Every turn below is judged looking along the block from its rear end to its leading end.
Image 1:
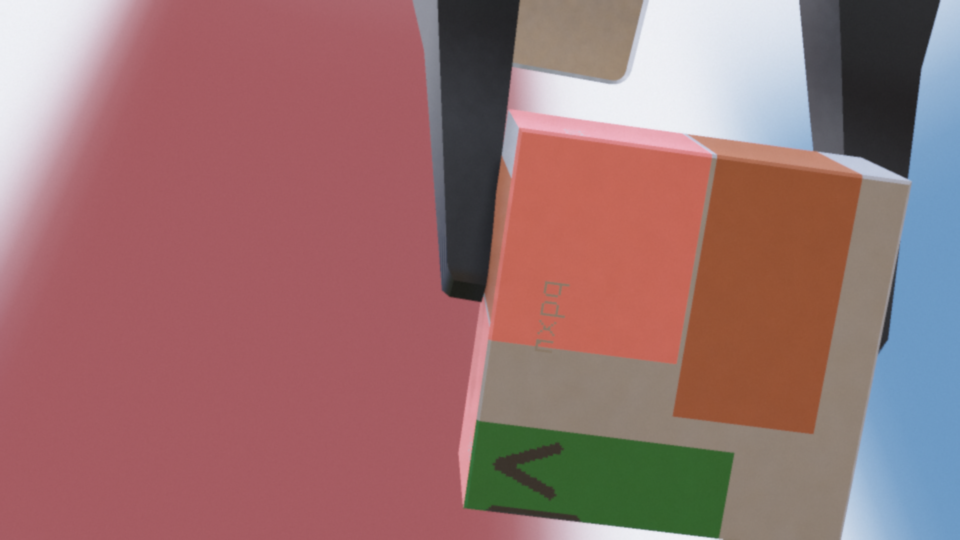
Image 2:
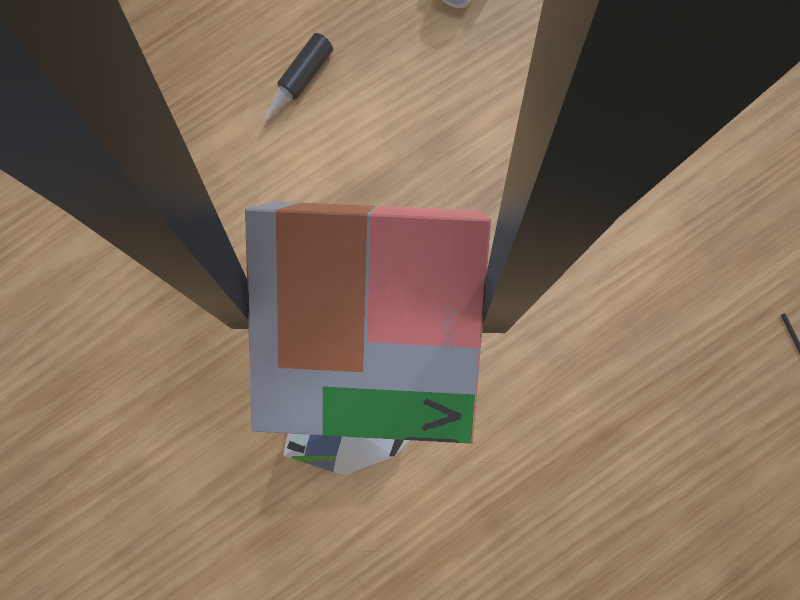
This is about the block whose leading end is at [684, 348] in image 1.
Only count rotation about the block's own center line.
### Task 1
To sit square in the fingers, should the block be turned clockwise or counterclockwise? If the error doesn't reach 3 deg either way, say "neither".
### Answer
neither
